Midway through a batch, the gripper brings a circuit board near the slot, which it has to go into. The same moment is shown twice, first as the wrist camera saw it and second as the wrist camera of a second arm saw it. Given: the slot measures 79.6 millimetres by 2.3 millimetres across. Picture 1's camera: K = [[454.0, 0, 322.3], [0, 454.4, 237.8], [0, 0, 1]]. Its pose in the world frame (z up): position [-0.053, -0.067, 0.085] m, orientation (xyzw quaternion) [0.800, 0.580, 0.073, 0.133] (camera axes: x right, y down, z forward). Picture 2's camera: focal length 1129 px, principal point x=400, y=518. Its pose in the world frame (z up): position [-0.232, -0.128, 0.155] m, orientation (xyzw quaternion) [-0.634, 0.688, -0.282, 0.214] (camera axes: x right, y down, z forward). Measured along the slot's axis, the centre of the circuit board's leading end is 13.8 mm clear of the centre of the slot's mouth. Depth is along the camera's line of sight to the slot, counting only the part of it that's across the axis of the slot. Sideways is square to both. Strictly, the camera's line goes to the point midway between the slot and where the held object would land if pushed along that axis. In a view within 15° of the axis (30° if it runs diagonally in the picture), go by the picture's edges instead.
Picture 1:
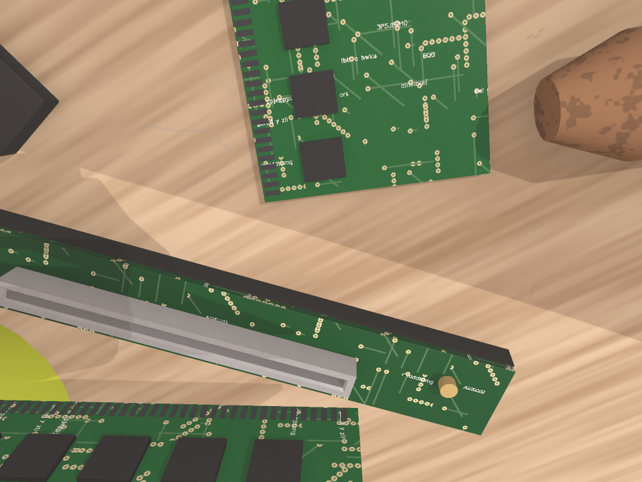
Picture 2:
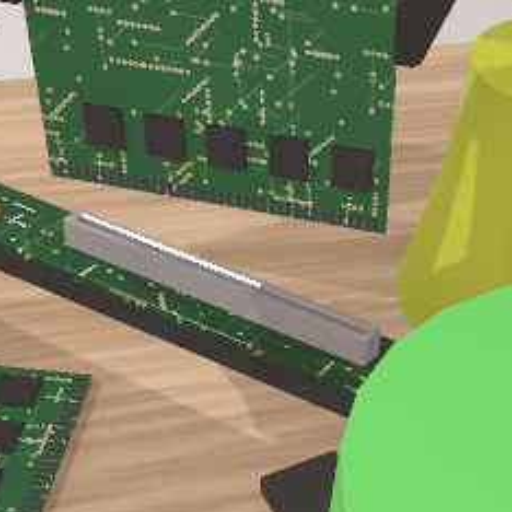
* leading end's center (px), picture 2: x=216, y=203
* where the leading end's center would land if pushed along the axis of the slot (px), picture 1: x=188, y=363

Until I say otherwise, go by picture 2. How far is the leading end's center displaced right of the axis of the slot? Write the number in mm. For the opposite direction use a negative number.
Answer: 0
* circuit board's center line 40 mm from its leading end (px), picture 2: x=206, y=24
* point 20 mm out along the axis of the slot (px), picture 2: x=215, y=192
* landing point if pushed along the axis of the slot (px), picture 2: x=217, y=256
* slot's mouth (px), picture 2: x=216, y=271

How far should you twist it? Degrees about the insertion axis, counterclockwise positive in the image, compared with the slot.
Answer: -15
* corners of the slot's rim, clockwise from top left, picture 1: x=9, y=291, x=340, y=380, x=338, y=388, x=9, y=300

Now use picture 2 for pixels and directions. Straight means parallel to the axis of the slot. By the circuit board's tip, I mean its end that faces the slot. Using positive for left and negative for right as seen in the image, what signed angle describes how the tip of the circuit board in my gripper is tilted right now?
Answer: -2°

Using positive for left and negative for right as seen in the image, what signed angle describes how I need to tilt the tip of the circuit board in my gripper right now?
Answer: 2°

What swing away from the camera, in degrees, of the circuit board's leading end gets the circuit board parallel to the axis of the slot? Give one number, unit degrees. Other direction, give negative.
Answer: 0

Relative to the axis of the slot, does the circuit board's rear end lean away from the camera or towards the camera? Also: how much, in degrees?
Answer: 0°
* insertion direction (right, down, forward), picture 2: [-0.10, 0.71, 0.70]

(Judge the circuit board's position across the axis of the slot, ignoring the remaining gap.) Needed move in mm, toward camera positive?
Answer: 6 mm
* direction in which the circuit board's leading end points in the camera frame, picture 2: [-0.06, 0.70, 0.71]
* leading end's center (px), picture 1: x=165, y=406
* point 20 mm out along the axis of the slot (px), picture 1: x=139, y=402
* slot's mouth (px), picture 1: x=177, y=341
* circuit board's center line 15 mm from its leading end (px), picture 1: x=135, y=466
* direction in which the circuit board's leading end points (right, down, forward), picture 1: [0.03, -0.35, 0.93]
